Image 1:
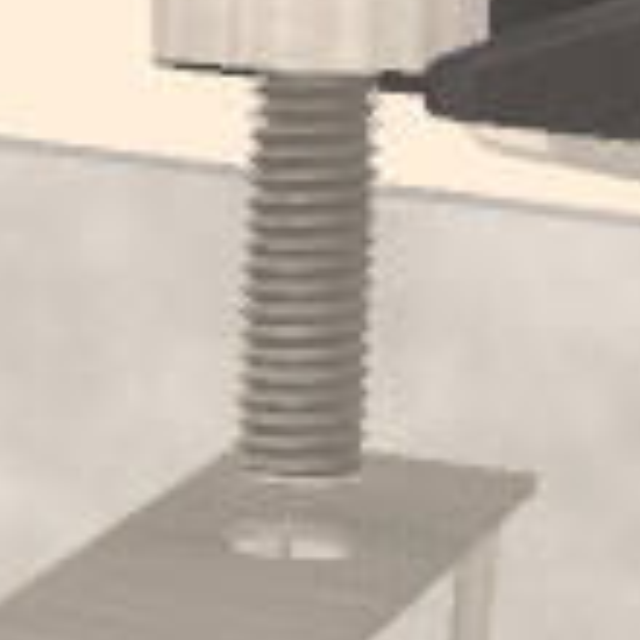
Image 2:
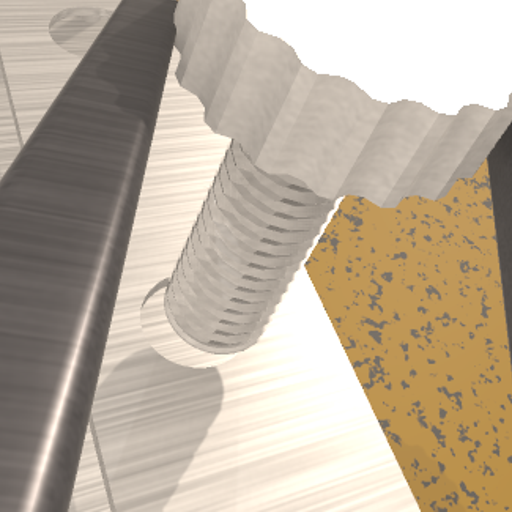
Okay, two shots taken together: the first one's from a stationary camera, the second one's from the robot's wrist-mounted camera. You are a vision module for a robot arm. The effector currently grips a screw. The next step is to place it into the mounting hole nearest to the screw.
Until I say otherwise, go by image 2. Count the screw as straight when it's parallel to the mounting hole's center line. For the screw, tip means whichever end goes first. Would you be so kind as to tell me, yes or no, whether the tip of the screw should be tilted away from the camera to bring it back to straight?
No
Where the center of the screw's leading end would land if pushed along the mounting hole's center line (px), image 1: (294, 532)
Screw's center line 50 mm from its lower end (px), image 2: (342, 60)
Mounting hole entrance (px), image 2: (196, 317)

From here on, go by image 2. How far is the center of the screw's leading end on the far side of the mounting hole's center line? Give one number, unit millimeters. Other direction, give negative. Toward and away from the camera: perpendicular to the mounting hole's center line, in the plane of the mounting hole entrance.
-2.3

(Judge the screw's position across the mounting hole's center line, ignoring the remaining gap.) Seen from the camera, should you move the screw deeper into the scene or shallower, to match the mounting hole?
Deeper
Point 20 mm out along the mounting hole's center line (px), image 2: (226, 230)
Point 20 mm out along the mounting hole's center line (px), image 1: (302, 373)
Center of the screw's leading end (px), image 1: (298, 477)
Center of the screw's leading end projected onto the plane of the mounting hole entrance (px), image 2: (206, 334)
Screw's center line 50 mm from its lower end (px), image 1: (318, 46)

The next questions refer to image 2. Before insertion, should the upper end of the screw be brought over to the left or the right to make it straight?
left

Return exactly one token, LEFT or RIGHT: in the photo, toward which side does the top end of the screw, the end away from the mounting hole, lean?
RIGHT
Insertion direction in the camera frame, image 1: [-0.03, 0.95, 0.32]

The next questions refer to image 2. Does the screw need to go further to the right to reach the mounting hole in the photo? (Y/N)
N

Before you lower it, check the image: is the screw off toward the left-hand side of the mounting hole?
No
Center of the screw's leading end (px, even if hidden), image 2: (216, 306)
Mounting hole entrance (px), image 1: (290, 539)

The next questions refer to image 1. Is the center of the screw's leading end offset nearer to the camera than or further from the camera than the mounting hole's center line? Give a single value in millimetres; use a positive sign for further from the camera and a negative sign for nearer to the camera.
3.2
